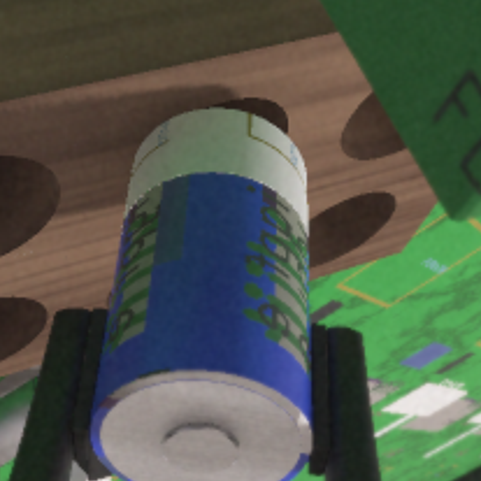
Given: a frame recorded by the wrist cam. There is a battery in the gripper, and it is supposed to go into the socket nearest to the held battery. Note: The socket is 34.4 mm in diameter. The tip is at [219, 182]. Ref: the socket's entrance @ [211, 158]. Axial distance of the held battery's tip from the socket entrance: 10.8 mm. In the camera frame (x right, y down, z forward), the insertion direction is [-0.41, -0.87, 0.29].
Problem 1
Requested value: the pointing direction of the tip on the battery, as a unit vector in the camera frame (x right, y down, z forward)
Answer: [0.05, -0.78, 0.63]
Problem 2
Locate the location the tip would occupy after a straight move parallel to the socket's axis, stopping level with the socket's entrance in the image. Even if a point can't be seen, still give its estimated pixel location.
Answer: [195, 137]
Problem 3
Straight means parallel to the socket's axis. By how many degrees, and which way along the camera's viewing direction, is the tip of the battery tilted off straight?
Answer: 28° away from the camera
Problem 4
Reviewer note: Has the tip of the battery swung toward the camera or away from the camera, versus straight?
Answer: The tip has swung 28° away from the camera.
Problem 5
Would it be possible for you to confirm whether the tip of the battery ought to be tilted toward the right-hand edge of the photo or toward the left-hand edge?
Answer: It ought to be tilted toward the left-hand edge.
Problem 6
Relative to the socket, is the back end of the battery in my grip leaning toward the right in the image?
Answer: No
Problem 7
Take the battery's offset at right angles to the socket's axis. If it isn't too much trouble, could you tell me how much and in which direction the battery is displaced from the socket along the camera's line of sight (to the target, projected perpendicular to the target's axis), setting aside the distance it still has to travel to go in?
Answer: 10 mm toward the camera
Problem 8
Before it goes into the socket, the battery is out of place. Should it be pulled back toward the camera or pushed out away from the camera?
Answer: Pushed out
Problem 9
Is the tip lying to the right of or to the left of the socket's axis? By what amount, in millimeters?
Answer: 1 mm left
